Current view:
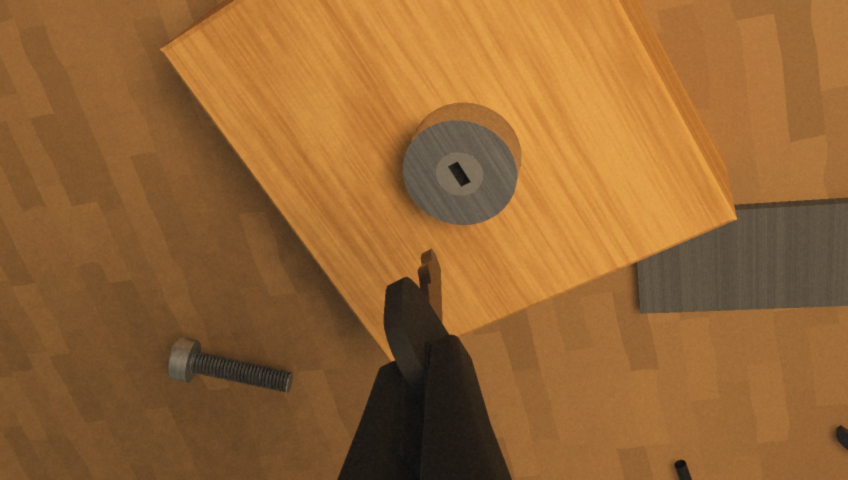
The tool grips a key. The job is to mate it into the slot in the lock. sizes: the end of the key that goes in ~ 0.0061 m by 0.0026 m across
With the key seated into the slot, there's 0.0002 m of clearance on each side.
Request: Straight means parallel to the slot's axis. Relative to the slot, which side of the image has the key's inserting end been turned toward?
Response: Left
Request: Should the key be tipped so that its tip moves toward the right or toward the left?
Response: Its tip should move toward the right.
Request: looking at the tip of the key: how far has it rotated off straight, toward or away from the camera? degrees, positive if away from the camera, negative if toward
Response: +7°
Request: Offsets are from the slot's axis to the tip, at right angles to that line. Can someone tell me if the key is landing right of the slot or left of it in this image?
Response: It's landing left of it.
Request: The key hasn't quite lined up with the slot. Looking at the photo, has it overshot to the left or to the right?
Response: It has overshot to the left.
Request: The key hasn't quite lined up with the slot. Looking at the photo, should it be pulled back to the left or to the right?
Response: It should be pulled back to the right.
